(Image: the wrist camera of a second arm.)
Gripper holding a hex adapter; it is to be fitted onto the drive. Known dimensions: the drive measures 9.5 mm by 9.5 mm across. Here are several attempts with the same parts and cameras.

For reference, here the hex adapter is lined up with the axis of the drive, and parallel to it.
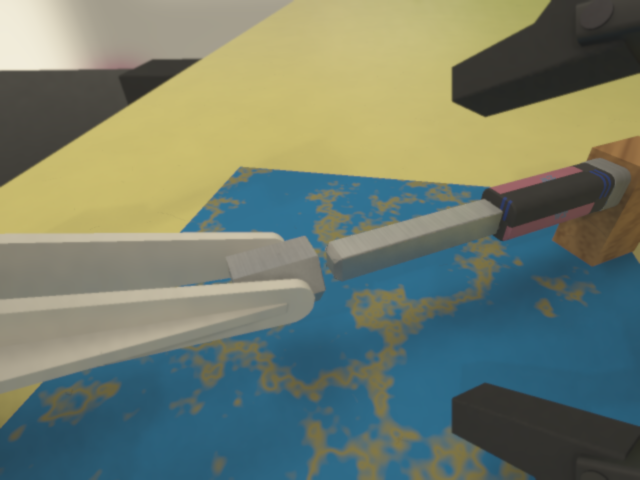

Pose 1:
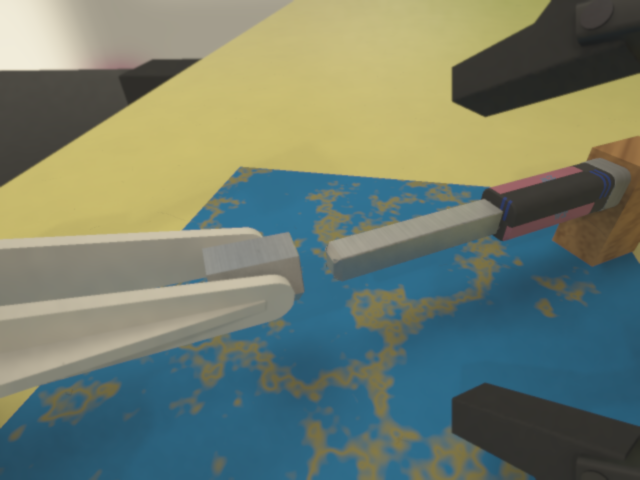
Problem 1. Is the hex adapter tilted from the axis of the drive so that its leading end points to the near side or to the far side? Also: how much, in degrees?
1 degree to the near side

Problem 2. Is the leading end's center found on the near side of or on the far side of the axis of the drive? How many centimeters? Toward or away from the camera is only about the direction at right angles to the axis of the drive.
0.4 cm to the near side
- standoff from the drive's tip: 1.1 cm

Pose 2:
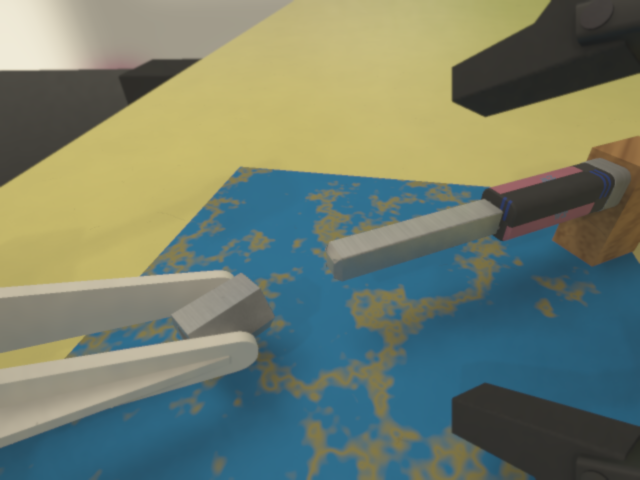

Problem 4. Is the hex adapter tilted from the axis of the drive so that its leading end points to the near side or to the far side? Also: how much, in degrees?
14 degrees to the far side

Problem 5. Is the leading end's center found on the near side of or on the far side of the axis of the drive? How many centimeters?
1.2 cm to the far side
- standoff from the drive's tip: 2.3 cm

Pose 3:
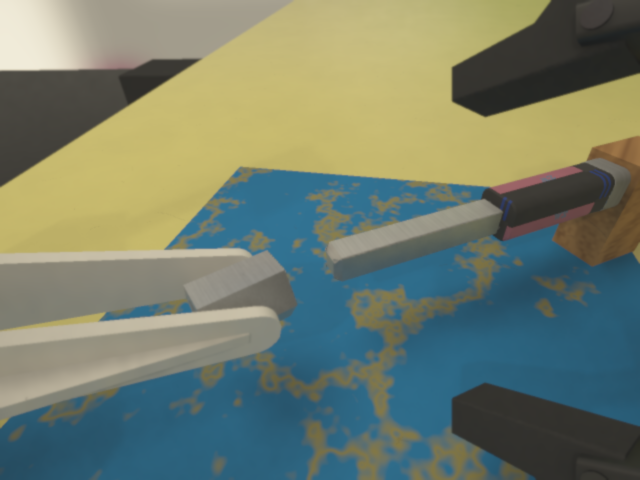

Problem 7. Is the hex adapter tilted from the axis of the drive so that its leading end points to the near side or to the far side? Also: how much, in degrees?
8 degrees to the far side

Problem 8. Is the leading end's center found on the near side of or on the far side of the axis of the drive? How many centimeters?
0.3 cm to the near side
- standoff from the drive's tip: 1.7 cm

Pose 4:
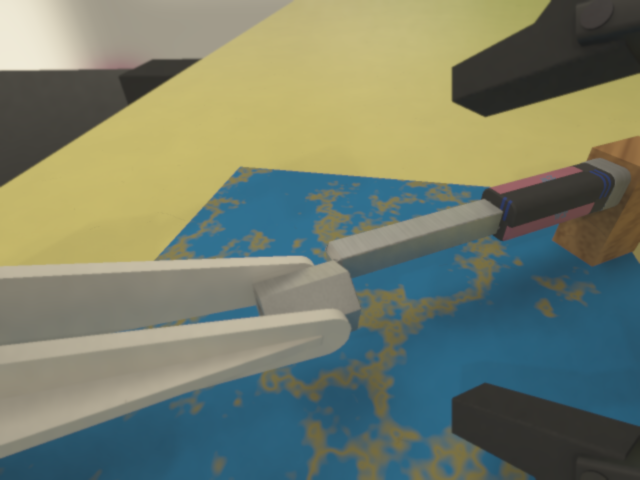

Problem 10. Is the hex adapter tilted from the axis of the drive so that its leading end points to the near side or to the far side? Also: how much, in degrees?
0 degrees

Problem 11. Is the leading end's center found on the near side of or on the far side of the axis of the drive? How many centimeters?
0.9 cm to the near side
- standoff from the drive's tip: 0.1 cm

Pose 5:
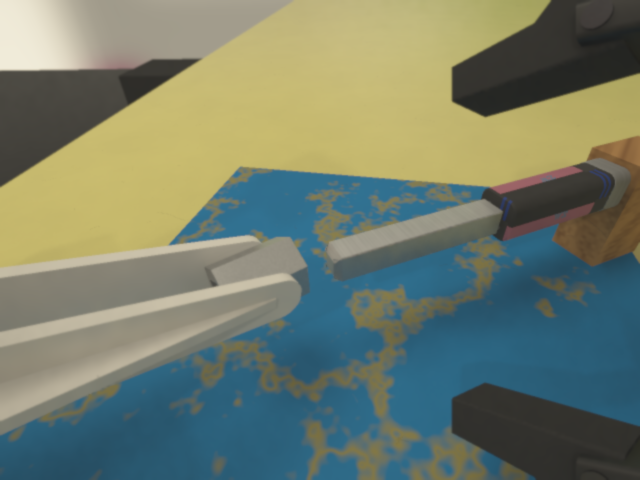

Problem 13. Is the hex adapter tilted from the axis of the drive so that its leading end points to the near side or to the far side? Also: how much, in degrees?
8 degrees to the far side

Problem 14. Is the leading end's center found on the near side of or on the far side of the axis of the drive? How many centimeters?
0.2 cm to the far side
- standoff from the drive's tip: 1.0 cm

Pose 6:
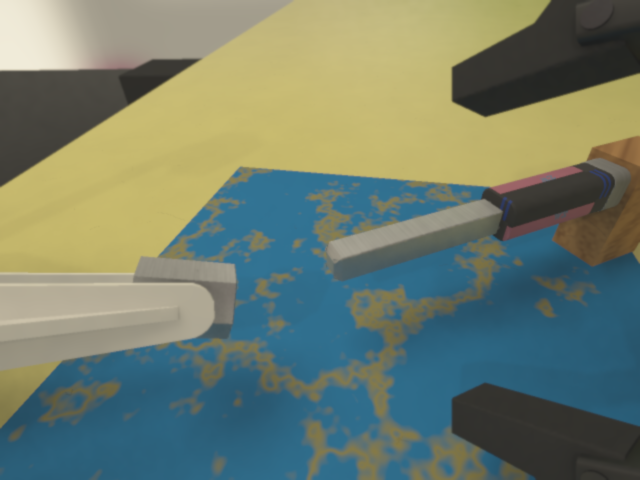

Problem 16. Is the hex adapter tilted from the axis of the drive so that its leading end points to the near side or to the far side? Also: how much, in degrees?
5 degrees to the far side

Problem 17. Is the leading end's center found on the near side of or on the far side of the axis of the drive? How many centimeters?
0.3 cm to the near side
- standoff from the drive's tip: 3.1 cm

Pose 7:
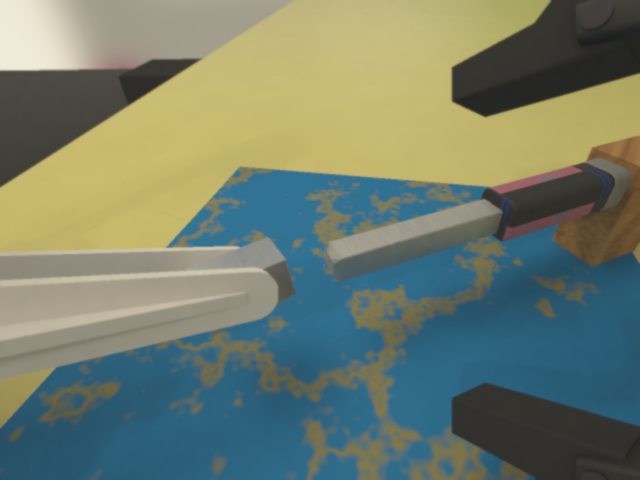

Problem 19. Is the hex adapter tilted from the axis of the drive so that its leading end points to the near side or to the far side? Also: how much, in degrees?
8 degrees to the far side

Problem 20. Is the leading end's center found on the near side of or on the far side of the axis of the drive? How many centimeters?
0.2 cm to the near side
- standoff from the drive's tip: 1.6 cm
